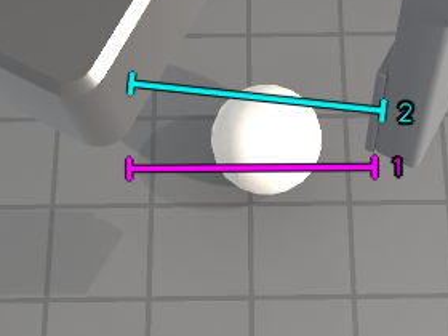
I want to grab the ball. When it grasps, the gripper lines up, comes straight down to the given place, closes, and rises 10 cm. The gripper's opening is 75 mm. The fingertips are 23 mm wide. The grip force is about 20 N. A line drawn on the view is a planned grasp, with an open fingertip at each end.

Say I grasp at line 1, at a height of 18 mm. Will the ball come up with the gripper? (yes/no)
yes
